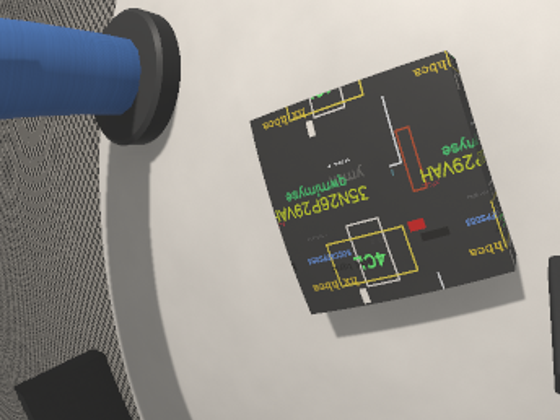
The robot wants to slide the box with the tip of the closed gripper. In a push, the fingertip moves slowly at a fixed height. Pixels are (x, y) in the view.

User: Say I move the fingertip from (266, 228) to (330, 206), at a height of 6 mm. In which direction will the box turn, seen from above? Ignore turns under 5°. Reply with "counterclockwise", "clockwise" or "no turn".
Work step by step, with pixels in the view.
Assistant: In the view, it goes mostly right.
The center of mass is at (377, 191). Projected to the push's height, it's at (381, 189).
The push's line passes through the center of mass.
Pushing right, through the center of mass, slides it with almost no turn.
Answer: no turn
